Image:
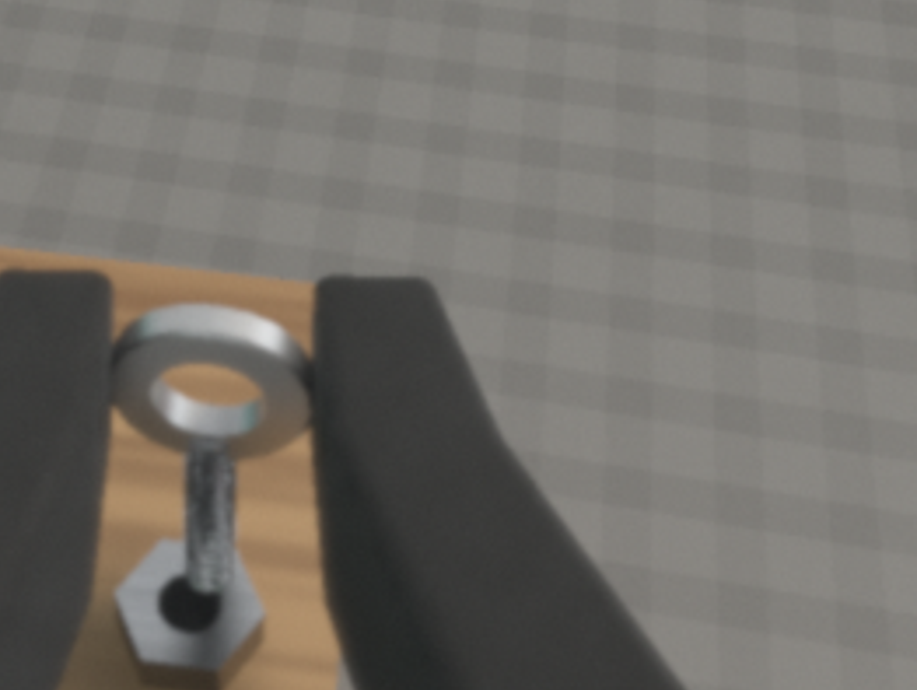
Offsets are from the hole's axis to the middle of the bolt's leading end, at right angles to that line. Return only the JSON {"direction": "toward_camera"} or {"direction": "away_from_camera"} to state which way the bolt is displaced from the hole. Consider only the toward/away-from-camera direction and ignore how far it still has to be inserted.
{"direction": "away_from_camera"}

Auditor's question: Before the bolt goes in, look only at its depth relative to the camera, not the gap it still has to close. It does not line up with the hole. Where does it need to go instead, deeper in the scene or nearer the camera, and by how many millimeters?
Nearer the camera, 3 mm

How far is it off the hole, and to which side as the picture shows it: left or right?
1 mm to the right

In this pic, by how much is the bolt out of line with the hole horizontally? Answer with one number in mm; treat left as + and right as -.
-1 mm
